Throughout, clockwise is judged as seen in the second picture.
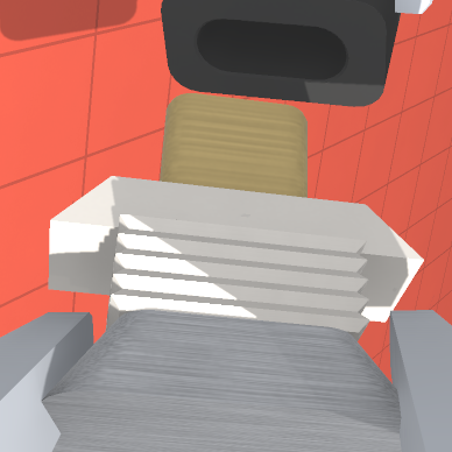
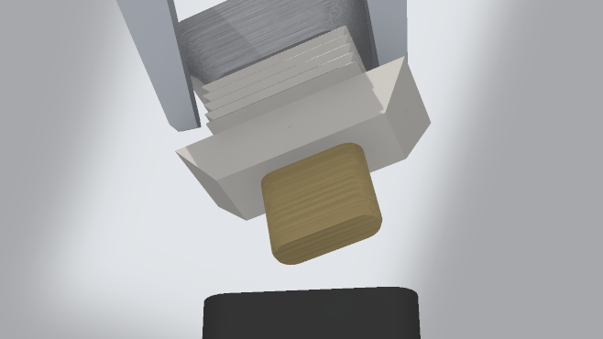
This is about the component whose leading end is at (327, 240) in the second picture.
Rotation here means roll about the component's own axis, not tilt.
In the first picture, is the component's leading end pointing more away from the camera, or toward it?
away
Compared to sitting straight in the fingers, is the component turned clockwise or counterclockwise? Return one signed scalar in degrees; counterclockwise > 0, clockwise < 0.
14
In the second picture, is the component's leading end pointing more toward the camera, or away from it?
toward
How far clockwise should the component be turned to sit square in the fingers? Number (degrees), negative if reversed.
14
